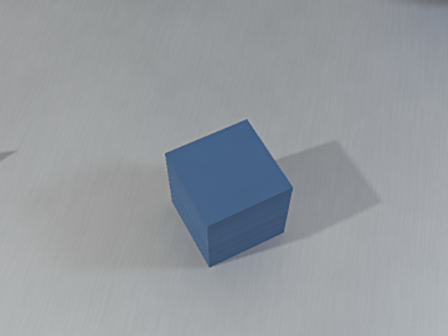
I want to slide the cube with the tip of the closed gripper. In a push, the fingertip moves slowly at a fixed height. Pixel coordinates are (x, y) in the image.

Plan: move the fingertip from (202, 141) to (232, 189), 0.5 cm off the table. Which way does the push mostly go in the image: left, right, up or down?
down

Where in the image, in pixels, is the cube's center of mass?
(227, 195)

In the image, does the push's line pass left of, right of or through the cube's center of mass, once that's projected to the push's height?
Right of it

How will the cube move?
It slides, and turns clockwise by about 20° (seen from above).
